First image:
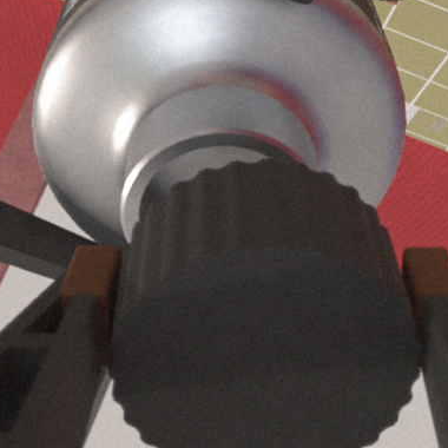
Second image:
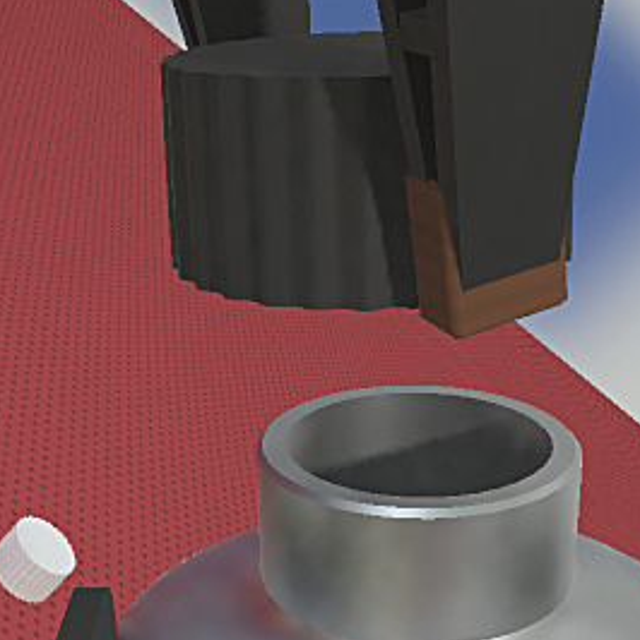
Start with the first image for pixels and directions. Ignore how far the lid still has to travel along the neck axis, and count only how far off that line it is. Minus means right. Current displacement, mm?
-6 mm
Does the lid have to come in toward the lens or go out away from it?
out
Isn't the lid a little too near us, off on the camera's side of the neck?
Yes
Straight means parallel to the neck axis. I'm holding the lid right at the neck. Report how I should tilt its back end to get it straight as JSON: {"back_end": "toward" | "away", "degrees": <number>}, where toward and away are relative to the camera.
{"back_end": "away", "degrees": 2.2}
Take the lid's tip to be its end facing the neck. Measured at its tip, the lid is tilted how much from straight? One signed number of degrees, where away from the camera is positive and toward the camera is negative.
+2.2°
